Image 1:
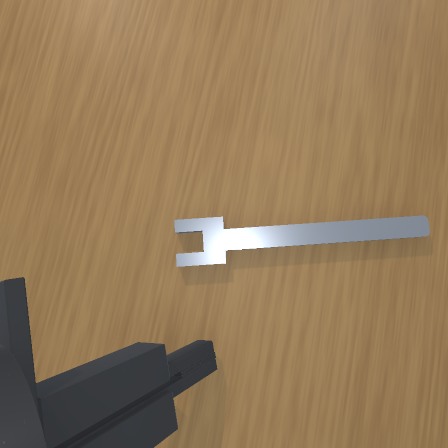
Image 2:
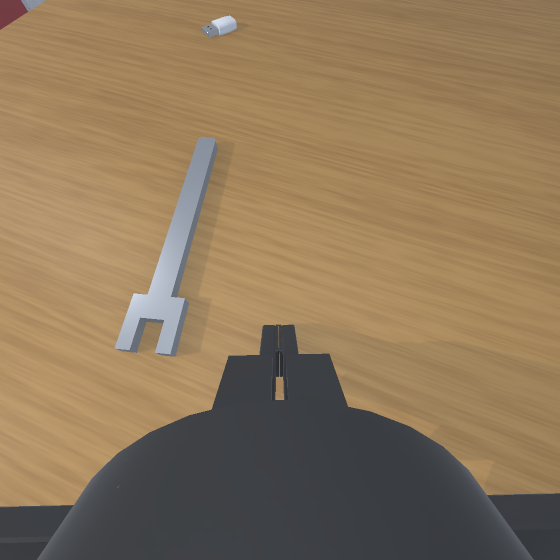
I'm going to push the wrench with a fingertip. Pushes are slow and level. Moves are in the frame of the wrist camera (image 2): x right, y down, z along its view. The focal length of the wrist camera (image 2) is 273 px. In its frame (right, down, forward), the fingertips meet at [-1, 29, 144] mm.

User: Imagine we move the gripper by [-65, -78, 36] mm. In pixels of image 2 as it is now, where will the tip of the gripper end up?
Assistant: [179, 206]

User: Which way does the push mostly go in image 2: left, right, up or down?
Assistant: up

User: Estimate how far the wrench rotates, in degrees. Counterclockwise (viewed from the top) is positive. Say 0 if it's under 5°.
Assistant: 10

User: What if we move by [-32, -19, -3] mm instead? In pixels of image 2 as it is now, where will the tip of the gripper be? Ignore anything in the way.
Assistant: [217, 299]
